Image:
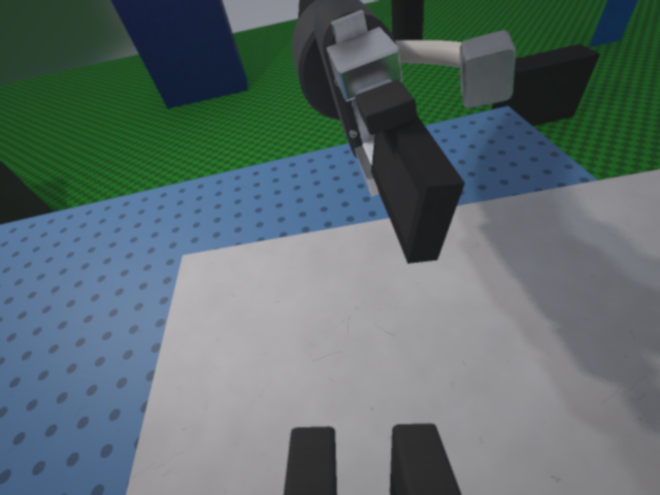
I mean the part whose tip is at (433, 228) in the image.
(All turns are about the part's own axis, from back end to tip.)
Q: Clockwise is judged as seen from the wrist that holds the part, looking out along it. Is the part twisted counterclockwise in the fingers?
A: yes

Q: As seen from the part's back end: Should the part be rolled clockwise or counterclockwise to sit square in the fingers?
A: clockwise
